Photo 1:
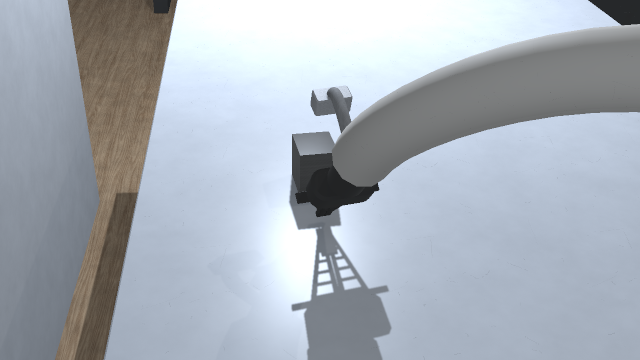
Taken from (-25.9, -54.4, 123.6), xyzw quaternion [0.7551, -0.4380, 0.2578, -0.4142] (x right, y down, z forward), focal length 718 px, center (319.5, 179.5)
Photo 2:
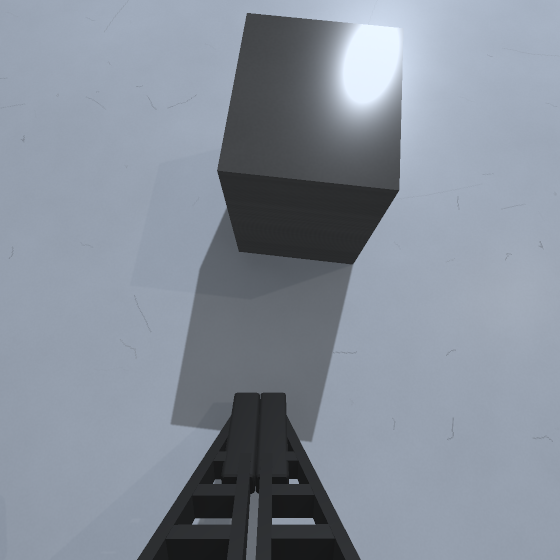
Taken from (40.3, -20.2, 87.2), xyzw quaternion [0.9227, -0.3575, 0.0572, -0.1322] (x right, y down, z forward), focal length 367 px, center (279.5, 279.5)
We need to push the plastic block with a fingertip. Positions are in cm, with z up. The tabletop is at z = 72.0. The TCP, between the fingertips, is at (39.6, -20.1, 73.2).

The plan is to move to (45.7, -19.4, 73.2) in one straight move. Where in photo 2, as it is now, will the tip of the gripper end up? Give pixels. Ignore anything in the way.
(361, 279)

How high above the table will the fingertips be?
1.2 cm

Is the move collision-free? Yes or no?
Yes
